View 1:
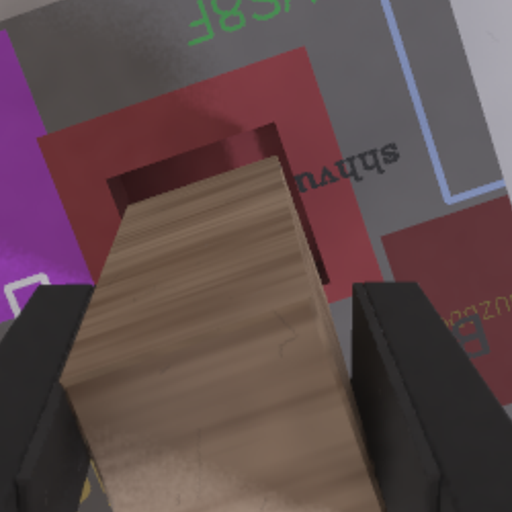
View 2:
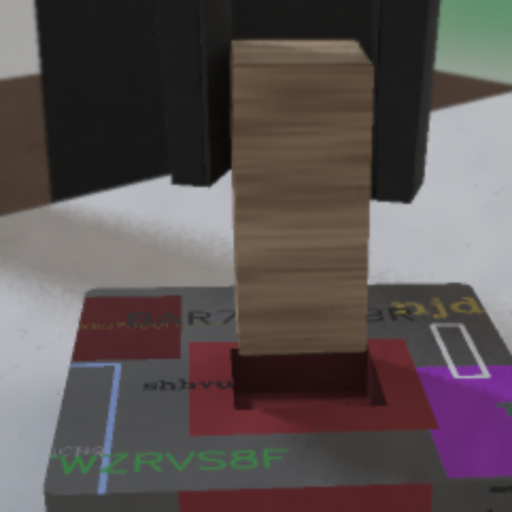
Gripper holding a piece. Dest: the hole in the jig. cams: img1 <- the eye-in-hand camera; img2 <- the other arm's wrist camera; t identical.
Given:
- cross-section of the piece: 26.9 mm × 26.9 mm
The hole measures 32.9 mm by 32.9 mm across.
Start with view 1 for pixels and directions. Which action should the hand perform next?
It's lined up and straight, so push it straight in.
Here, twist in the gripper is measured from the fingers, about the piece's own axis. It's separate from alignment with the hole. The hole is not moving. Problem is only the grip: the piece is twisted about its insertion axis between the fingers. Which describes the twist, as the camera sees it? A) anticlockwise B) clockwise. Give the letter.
A
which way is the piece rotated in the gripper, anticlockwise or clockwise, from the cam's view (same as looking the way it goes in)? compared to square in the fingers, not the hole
anticlockwise
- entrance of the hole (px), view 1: (219, 231)
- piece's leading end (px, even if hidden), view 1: (228, 250)
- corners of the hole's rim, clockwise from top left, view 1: (105, 179), (274, 121), (330, 283), (166, 337)
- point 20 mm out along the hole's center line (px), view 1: (217, 272)
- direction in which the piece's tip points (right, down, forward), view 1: [-0.01, -0.16, 0.99]
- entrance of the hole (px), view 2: (305, 375)
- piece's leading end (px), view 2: (297, 330)
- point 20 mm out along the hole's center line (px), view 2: (306, 292)
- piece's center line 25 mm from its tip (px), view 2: (297, 221)
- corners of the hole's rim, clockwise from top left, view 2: (230, 348), (367, 345), (387, 405), (234, 409)
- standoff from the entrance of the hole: 11.0 mm
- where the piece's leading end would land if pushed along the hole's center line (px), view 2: (297, 375)
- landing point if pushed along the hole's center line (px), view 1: (228, 229)
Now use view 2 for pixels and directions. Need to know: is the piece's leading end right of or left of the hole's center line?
left
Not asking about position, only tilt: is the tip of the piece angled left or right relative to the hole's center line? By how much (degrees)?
0.6 degrees right
